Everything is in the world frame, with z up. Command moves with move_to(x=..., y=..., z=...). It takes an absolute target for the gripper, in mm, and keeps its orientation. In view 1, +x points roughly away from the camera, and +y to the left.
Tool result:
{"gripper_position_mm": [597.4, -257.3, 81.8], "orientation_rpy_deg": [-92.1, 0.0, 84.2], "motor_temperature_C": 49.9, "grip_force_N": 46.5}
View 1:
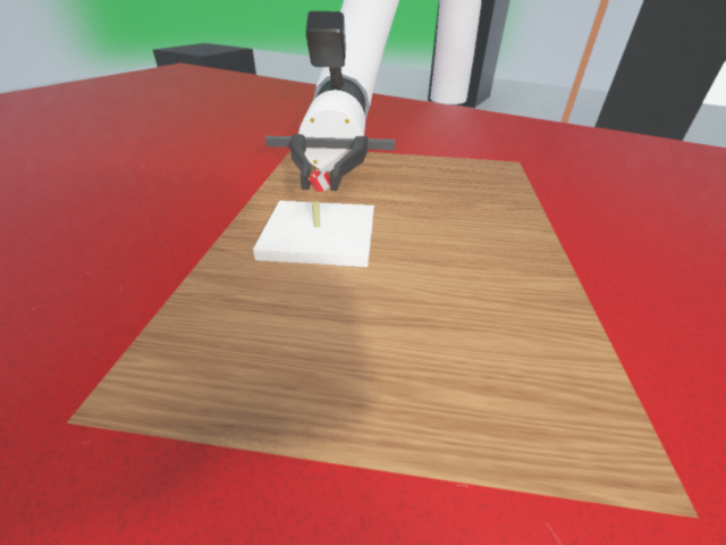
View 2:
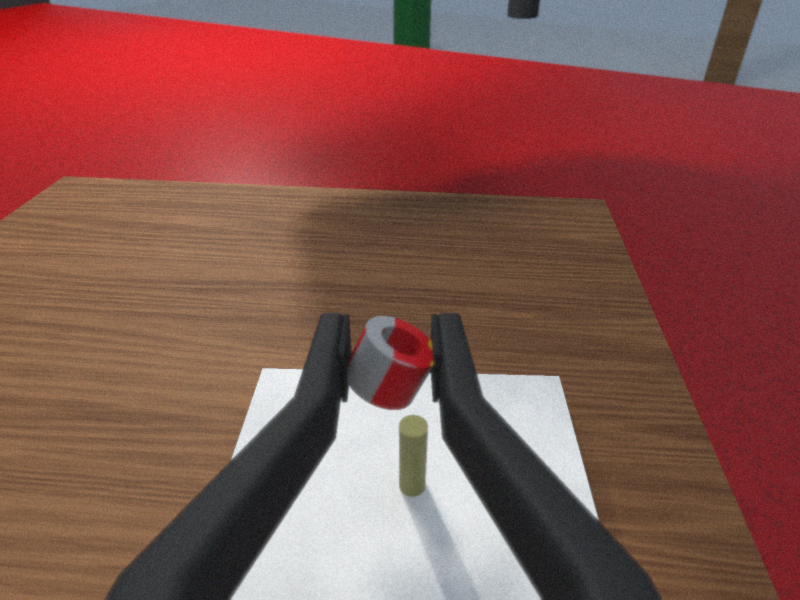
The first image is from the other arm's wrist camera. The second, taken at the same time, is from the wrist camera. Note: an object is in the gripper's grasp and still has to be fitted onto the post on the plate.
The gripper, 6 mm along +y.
move_to(x=597.4, y=-251.3, z=81.8)

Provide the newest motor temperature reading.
49.9 C
